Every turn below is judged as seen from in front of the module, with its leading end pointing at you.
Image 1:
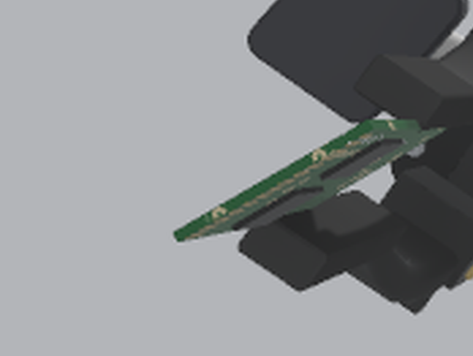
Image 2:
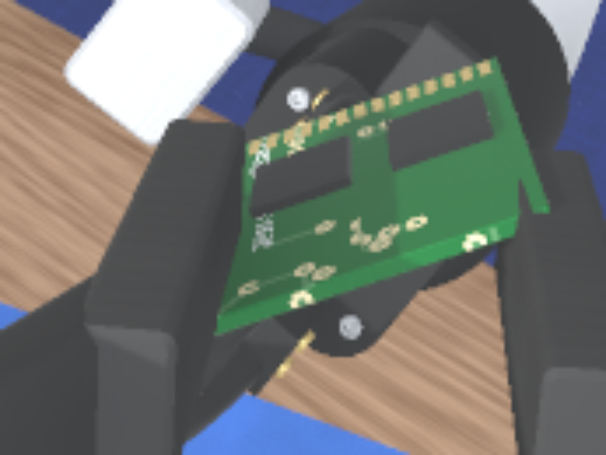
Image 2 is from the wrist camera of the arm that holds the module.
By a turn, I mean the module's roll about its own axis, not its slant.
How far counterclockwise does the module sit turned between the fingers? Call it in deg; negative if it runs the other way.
-24
